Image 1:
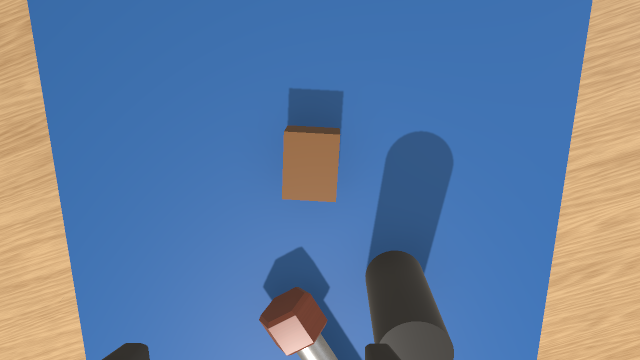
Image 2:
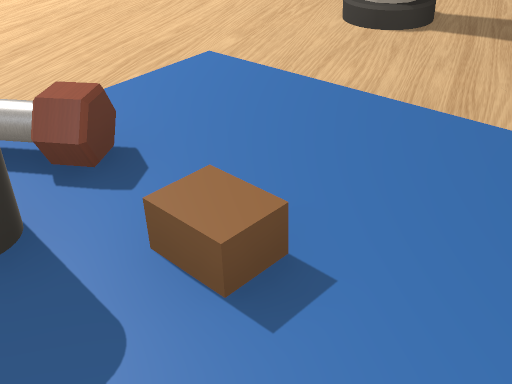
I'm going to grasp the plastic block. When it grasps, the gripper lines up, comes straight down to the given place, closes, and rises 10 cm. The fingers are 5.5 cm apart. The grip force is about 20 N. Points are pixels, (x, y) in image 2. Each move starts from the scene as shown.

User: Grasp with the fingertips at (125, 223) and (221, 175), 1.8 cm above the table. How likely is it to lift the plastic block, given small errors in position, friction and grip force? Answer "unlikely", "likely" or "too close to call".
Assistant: too close to call

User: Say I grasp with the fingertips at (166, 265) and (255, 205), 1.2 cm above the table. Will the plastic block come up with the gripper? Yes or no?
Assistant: Yes

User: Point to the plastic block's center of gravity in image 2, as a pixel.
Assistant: (216, 226)

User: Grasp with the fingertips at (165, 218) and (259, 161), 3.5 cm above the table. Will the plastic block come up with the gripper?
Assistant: No.

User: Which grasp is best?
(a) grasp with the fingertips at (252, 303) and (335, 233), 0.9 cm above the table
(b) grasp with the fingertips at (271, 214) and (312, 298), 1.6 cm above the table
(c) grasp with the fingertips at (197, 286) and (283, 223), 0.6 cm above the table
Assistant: (c)

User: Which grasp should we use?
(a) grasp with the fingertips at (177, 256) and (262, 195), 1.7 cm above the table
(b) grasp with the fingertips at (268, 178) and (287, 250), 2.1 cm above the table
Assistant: (a)
